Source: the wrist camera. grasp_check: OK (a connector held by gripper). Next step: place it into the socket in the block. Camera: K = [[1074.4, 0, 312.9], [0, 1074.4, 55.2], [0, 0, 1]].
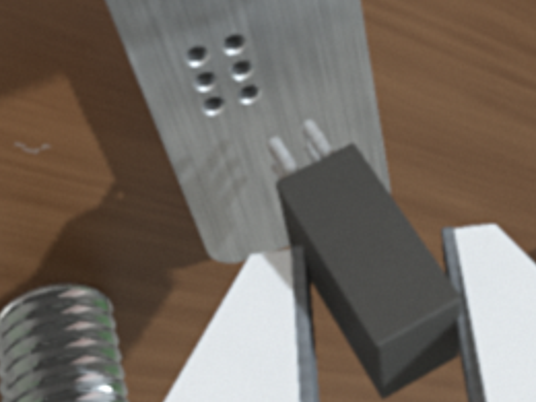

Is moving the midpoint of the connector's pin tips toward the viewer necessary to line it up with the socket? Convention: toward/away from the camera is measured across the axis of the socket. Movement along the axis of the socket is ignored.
Yes
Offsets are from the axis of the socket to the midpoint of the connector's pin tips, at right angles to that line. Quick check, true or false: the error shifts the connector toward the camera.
False
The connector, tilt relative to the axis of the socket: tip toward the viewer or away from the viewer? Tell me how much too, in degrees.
Toward, 6°
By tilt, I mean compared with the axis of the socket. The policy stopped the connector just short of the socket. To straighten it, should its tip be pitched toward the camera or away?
Its tip should be pitched away from the camera.
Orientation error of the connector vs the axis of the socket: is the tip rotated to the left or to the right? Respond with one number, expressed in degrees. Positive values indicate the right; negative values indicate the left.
-11
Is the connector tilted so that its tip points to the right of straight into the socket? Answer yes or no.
no
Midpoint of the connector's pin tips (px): (294, 155)
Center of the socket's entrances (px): (224, 75)
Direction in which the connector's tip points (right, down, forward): [-0.47, -0.66, 0.58]
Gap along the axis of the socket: 10.0 mm
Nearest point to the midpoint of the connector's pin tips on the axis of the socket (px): (241, 129)
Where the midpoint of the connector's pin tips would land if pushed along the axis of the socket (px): (275, 102)
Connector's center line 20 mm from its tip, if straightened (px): (338, 277)
